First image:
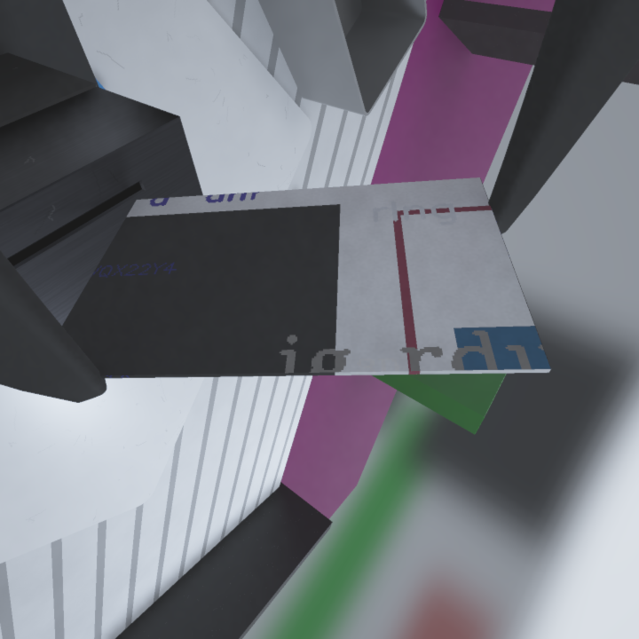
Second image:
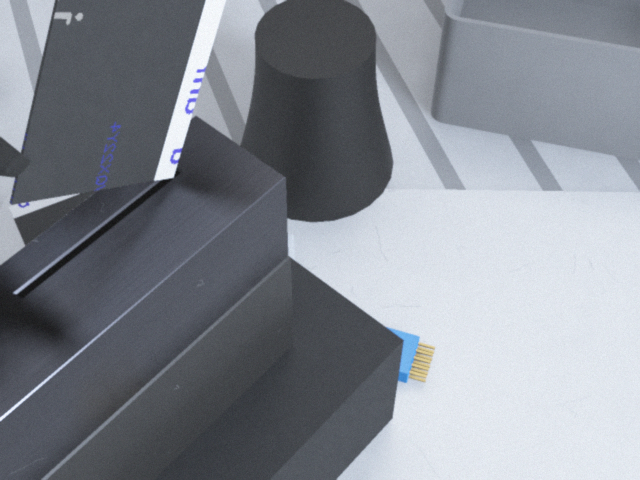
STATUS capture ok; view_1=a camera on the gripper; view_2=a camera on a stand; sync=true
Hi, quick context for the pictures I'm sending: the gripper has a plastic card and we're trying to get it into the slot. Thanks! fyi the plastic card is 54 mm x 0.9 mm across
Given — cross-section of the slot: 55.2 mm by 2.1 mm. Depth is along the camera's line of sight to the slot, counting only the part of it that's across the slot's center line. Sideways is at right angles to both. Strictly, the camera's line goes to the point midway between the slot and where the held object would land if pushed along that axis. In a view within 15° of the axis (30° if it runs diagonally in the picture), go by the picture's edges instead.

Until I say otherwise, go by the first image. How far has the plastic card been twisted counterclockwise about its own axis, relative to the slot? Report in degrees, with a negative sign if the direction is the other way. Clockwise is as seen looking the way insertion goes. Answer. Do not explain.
0

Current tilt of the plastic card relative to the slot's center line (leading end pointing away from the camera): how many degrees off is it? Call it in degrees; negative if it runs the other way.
-9

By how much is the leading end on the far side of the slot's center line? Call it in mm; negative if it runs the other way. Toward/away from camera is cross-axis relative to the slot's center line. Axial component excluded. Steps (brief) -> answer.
The first image: leading end at [94, 272], slot at [45, 243]
The second image: leading end at [98, 189], slot at [102, 229]
Let g be the gap along the axis, d the offset away from the first image's camera, and s the offset downward in the first image
s ≈ -0.8 mm
In the first image it looks 10.4 mm out along the axis: 0.55 g + 0.84 d + 0.01 s = 10.4
In the second image it looks 9.8 mm out along the axis: 0.62 g - 0.52 d - 0.59 s = 9.8
Solving: g = 16.4 mm, d = 1.6 mm
Answer: +1.6

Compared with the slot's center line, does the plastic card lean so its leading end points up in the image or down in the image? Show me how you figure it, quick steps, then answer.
Leading end at [94, 272]
50 mm back along its center line: [323, 262]
If it were straight, that would be at [268, 388]
The difference has a component of 142.9 px up in the image
At about 5.29 px/mm, that's 142.9 / 5.29 = 27.0 mm
Its tail end leans asin(27.0 / 50) = 33° that way, so its leading end points down in the image
Answer: down
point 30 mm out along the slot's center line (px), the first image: [125, 298]
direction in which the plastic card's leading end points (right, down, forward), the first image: [-0.99, 0.03, 0.11]
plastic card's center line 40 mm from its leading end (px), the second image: [137, 39]
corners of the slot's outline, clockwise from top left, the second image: [16, 292], [174, 168], [179, 171], [22, 296]
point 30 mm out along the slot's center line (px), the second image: [80, 154]
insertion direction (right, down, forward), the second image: [-0.01, 0.59, 0.81]
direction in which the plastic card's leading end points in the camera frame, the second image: [-0.32, 0.86, 0.40]
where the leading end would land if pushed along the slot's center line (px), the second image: [109, 229]
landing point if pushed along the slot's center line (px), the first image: [53, 245]

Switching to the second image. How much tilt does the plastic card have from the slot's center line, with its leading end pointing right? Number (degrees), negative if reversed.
-27

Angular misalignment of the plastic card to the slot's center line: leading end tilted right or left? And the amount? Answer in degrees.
left, 27 deg

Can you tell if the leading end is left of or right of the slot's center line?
right

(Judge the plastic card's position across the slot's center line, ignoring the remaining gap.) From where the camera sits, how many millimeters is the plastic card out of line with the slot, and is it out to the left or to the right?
1.8 mm, to the right
